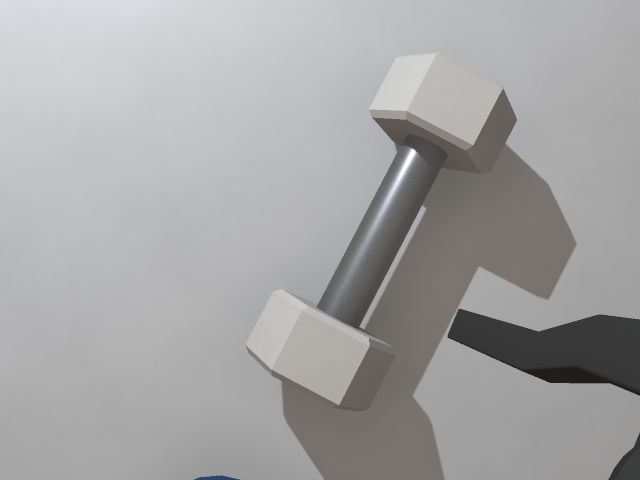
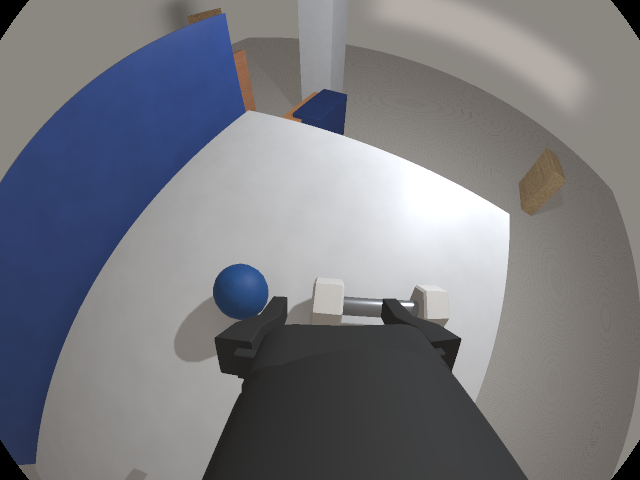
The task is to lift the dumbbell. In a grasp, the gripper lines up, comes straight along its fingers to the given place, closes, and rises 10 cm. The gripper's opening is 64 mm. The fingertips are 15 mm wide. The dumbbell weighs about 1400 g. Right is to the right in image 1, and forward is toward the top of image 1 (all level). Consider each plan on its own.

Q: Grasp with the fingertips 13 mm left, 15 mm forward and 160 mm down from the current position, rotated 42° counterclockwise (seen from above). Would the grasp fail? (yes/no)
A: yes

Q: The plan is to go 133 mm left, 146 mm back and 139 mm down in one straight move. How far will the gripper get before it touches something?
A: About 167 mm

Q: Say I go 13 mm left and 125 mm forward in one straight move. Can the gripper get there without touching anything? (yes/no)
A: yes

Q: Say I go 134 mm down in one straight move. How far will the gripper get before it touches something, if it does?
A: All the way
